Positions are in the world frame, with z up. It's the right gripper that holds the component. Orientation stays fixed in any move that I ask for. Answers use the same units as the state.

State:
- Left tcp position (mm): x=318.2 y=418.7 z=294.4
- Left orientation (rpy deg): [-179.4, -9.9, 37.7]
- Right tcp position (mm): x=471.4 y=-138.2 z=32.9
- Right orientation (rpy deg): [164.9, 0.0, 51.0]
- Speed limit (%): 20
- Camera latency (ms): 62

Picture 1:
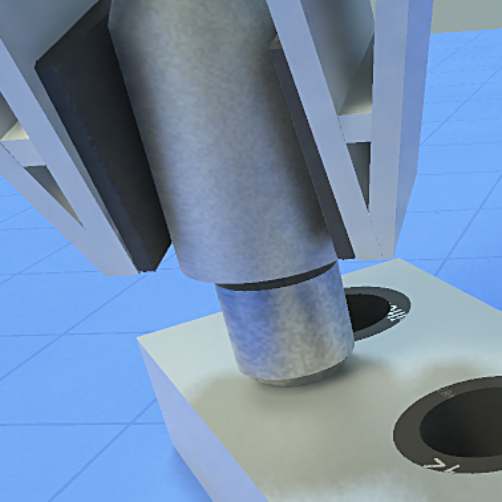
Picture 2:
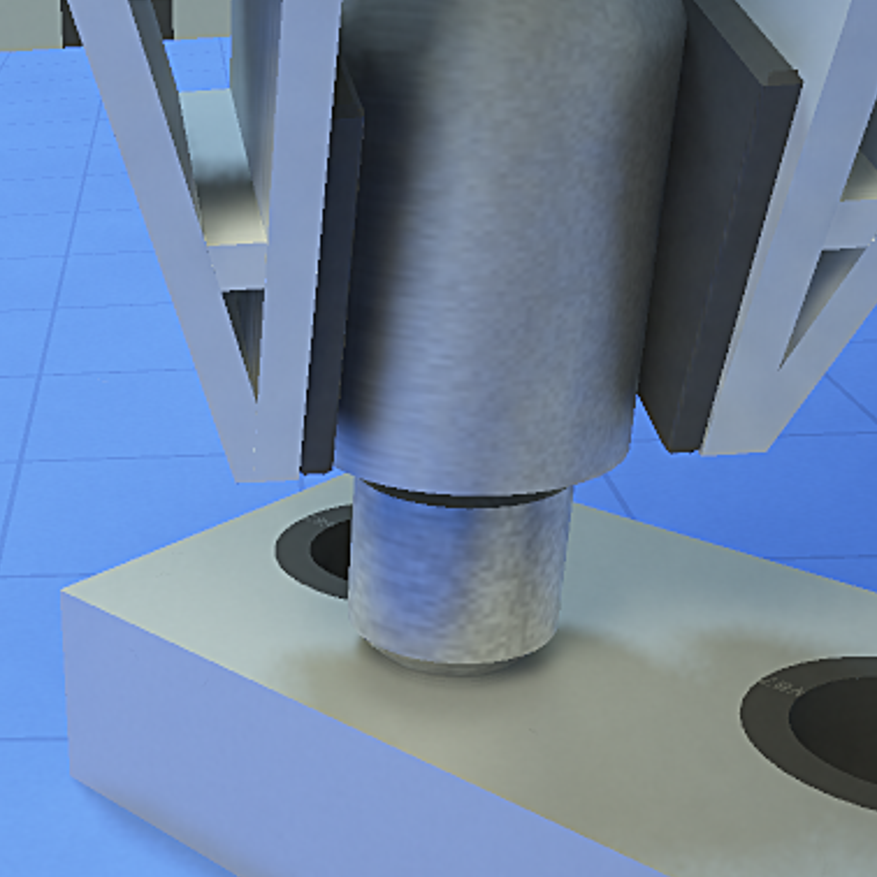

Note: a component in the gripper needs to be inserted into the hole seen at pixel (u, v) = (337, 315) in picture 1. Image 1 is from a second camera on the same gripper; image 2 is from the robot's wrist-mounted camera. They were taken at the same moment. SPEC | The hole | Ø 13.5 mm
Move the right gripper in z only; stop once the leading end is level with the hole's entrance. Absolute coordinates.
x=471.4 y=-138.2 z=32.7
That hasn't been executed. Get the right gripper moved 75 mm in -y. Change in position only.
x=0.0 y=-75.0 z=0.0
